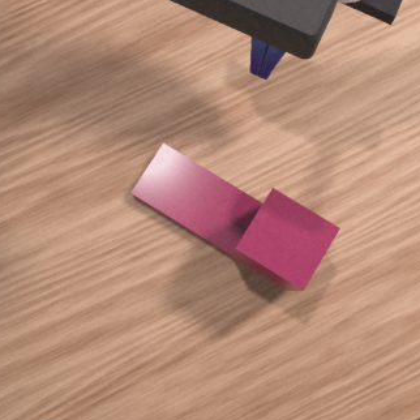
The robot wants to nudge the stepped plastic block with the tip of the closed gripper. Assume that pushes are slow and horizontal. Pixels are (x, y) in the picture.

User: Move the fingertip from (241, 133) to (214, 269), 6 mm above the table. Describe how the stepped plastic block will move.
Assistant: It slides, and turns counterclockwise by about 60° (seen from above).
